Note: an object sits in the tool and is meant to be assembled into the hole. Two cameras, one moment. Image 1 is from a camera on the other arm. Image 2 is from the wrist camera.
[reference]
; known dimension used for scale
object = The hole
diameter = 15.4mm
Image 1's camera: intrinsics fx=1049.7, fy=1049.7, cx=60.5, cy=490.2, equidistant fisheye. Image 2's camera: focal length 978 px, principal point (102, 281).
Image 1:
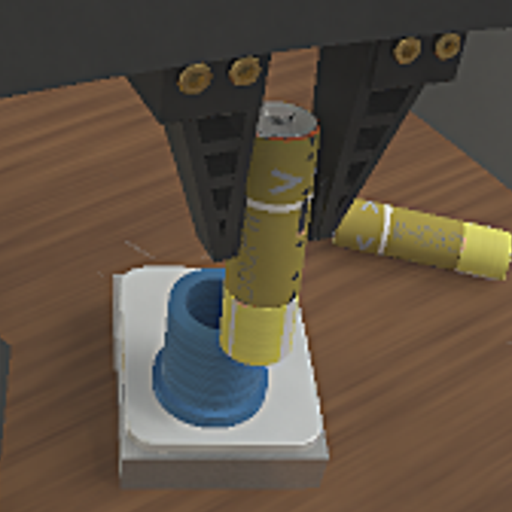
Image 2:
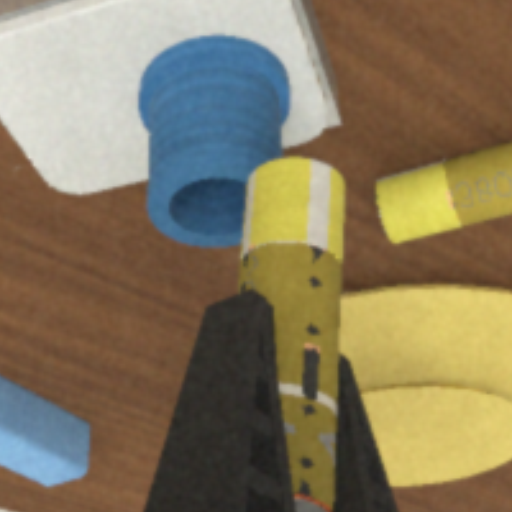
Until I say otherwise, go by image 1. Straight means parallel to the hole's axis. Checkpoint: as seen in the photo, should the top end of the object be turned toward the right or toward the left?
right

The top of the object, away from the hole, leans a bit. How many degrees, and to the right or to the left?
3° to the left

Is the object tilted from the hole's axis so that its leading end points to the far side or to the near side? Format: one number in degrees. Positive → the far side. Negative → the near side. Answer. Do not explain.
-7

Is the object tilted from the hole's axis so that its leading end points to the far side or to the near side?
Near side

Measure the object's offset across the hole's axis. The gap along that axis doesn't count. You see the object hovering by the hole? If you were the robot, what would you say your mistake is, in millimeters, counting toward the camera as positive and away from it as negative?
+12.5 mm

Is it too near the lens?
Yes

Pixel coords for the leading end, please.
(255, 343)

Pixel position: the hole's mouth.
(221, 303)

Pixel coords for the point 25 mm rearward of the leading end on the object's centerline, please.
(267, 239)

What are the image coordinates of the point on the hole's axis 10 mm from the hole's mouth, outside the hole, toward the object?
(226, 268)

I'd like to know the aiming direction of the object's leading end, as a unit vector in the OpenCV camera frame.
[0.04, 0.67, 0.74]

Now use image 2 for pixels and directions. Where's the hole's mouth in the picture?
(216, 207)

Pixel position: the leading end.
(296, 184)

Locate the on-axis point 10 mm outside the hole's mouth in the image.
(217, 259)

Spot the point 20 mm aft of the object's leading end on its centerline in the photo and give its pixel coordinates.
(288, 301)

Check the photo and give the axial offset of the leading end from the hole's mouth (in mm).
2.9

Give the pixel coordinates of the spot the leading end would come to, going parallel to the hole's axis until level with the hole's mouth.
(294, 169)

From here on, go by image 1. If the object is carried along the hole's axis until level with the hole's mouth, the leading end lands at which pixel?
(253, 353)

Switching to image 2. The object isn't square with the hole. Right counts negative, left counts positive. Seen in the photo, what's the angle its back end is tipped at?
7°
